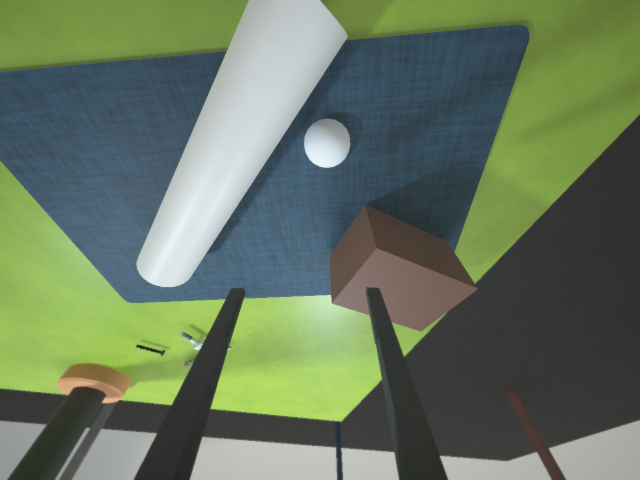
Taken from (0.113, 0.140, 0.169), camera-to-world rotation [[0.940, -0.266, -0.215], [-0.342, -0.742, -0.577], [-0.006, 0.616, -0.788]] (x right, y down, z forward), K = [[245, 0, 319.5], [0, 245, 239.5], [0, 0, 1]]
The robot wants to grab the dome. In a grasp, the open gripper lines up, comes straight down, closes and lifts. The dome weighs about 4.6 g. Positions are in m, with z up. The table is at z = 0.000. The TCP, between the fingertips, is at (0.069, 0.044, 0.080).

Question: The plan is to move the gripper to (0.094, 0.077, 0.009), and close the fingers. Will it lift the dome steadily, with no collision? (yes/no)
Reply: no
